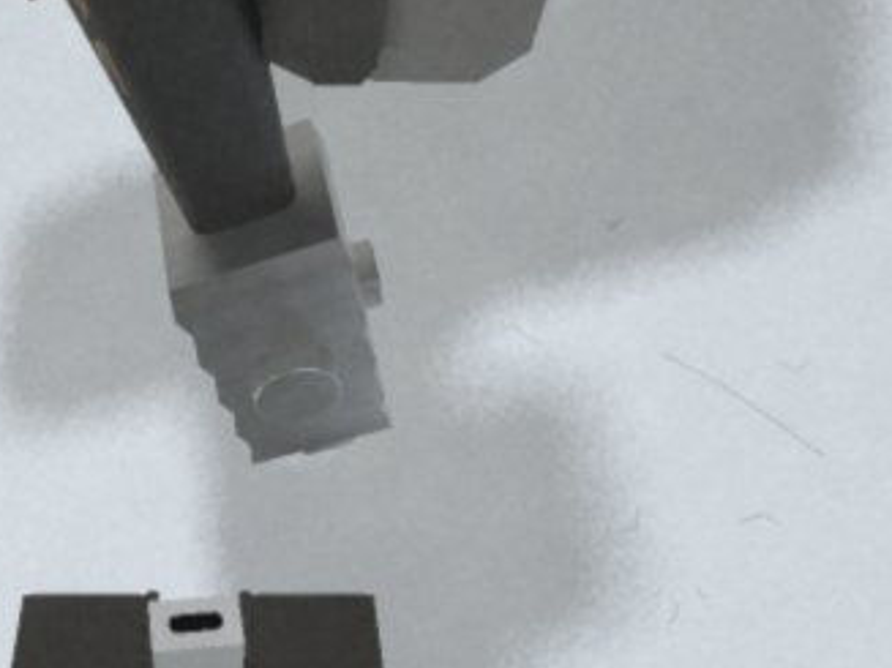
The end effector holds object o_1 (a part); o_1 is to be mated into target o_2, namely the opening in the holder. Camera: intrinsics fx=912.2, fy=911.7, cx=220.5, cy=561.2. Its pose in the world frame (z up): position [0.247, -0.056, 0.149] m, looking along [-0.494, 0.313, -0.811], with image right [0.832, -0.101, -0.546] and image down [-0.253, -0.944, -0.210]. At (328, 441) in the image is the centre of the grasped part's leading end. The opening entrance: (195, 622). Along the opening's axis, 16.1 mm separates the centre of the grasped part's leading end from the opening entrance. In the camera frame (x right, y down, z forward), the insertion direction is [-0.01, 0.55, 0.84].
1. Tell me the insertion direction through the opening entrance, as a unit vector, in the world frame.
[-0.56, -0.25, -0.79]

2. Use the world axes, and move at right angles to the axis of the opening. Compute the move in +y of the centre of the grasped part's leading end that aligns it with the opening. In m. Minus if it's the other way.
-0.0029

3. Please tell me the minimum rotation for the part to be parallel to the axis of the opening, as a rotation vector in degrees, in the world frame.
[-9, 18, 1]

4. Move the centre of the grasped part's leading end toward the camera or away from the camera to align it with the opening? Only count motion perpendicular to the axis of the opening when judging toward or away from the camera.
Toward

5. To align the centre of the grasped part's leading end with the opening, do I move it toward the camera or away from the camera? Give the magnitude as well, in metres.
Toward, 0.0047 m

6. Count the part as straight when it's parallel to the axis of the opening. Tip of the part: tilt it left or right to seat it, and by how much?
Left by 16°

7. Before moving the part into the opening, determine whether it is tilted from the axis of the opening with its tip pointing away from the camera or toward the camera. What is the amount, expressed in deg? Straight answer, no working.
Away, 12 degrees

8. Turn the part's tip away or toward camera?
toward

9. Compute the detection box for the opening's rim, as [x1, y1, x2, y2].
[167, 611, 223, 634]

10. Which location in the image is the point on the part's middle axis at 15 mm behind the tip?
(273, 290)

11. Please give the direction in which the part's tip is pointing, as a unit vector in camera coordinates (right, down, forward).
[0.28, 0.37, 0.88]

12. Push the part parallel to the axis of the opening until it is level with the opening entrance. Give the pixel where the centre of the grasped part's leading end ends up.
(305, 578)

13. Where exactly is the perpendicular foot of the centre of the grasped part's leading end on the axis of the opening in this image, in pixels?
(192, 491)

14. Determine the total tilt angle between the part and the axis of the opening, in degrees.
20 degrees
